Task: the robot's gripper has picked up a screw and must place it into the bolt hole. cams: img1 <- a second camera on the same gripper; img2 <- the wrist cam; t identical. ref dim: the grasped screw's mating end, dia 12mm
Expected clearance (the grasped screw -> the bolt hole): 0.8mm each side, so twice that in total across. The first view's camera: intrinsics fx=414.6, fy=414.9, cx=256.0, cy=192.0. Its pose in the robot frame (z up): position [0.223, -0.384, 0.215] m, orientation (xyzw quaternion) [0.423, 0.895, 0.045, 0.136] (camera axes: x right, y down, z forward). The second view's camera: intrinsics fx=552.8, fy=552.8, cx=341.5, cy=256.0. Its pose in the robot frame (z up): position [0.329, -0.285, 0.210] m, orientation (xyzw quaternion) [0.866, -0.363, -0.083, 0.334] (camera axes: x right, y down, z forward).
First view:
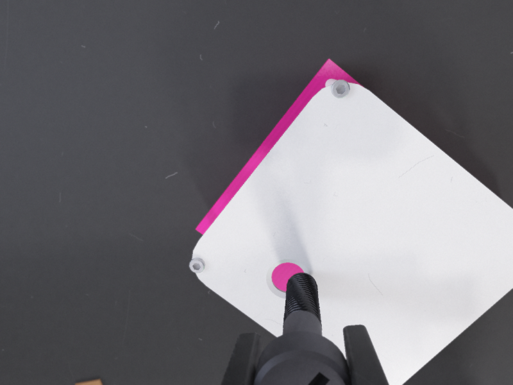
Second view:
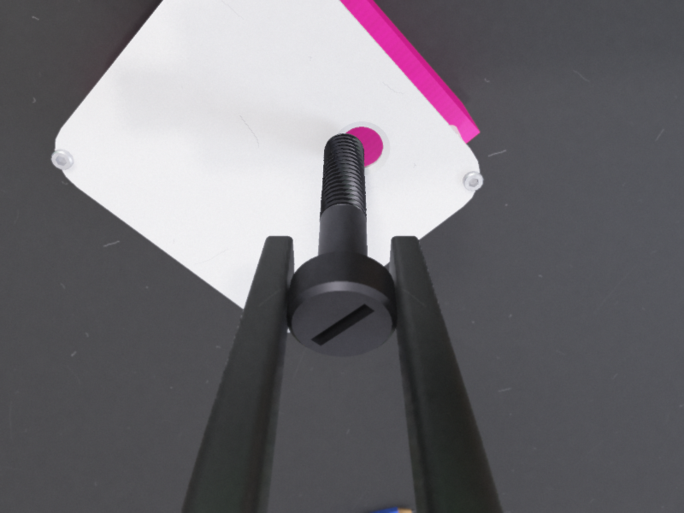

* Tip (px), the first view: (302, 286)
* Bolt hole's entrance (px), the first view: (288, 279)
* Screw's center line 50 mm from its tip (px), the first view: (302, 356)
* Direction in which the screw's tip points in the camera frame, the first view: [0.11, -0.15, 0.98]
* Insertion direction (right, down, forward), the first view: [0.10, -0.28, 0.95]
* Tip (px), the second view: (344, 150)
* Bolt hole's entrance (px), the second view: (361, 149)
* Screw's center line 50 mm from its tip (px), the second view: (342, 265)
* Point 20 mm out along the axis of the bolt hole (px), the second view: (363, 178)
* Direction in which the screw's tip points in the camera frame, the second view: [0.01, -0.67, 0.74]
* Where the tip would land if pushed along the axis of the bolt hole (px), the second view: (344, 144)
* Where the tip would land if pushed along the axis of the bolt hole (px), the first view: (301, 281)
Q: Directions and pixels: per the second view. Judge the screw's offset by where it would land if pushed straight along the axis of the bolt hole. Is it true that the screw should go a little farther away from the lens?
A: Yes
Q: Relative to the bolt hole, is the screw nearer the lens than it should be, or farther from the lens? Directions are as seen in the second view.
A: Nearer
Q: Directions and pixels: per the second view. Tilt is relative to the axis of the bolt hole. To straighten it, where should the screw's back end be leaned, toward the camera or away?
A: It should be leaned toward the camera.
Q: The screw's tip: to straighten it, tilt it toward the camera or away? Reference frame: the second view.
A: Away, by 8°.
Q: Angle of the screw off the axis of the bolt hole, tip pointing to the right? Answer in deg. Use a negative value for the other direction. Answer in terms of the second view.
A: 1
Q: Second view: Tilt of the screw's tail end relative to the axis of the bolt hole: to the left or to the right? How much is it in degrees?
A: Left, 1°
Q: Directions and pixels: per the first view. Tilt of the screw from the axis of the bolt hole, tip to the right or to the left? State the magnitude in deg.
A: 0°
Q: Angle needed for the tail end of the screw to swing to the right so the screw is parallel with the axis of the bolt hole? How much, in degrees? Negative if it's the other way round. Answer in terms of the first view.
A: 0
